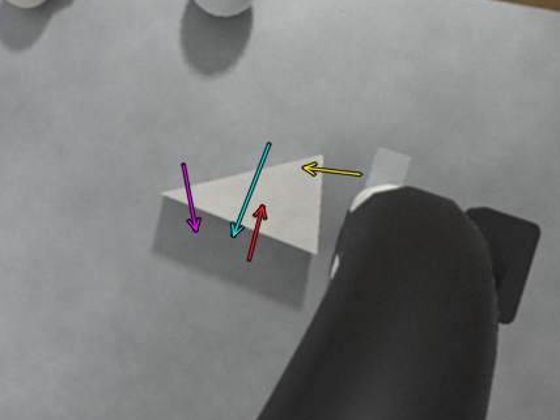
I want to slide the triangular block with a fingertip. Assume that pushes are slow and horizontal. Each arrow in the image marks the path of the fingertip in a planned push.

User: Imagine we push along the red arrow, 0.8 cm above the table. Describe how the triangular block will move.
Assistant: It slides along with almost no turn.
